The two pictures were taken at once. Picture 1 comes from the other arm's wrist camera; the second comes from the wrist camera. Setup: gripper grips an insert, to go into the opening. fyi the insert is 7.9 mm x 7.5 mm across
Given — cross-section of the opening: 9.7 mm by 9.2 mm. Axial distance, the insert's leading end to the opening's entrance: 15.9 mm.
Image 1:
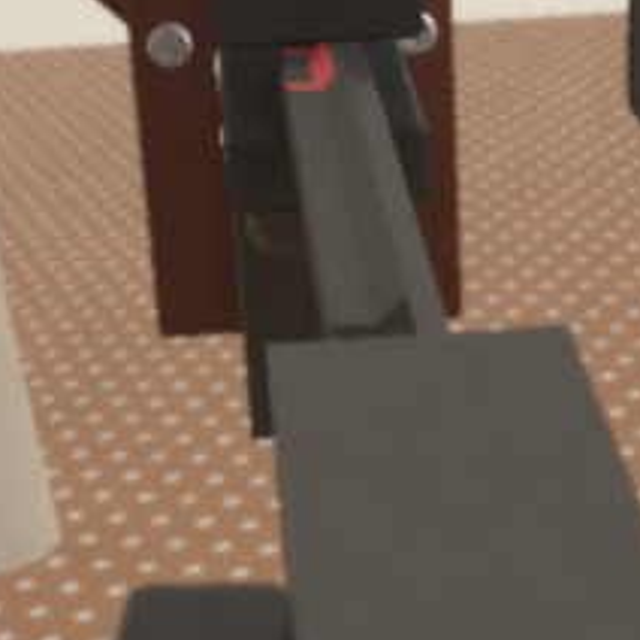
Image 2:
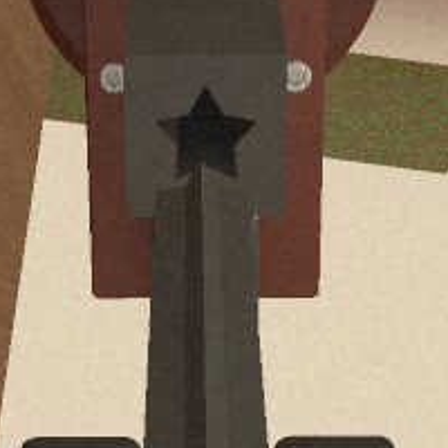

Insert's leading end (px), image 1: (388, 357)
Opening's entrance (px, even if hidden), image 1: (423, 466)
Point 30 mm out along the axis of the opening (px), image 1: (376, 264)
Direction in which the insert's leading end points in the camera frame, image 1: [0.14, 0.49, -0.86]
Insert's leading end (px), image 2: (201, 205)
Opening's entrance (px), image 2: (205, 138)
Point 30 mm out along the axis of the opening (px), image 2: (207, 265)
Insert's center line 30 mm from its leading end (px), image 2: (204, 365)
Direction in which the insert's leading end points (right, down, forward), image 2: [-0.01, -0.52, 0.85]
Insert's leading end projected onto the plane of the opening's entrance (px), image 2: (201, 143)
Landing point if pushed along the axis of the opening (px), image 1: (414, 475)
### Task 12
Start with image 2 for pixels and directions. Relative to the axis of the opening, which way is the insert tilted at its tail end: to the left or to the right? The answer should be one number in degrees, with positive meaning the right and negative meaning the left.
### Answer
0
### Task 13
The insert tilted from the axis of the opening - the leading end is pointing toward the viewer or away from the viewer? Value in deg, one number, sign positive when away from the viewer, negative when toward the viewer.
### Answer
0
